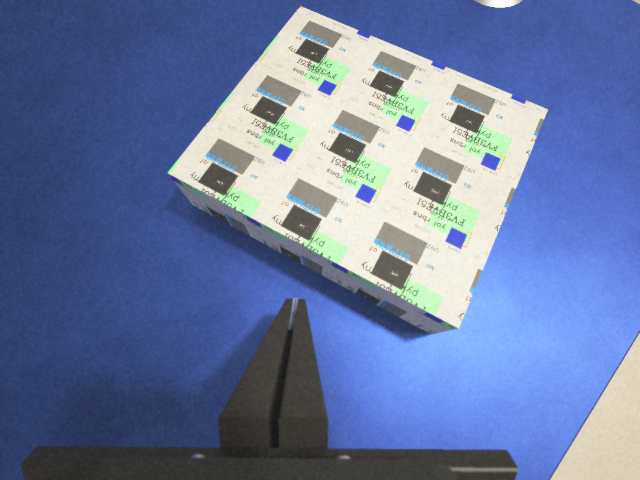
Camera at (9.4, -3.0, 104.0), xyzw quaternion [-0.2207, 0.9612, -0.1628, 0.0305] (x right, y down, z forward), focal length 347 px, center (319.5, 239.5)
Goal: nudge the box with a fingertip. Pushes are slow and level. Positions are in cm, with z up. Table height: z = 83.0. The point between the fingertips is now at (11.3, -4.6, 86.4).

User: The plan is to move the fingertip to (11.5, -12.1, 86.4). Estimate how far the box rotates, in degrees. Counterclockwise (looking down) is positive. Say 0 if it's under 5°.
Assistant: 0

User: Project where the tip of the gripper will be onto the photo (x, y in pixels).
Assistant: (353, 189)

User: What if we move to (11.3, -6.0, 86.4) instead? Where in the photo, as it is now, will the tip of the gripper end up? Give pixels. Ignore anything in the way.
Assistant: (307, 287)

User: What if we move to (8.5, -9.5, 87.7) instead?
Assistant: (388, 243)

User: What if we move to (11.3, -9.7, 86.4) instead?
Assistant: (337, 227)
